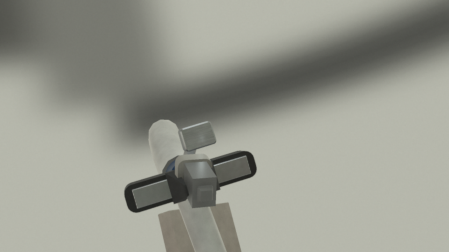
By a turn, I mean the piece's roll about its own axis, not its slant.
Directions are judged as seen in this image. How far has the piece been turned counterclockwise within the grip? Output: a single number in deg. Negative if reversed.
-14
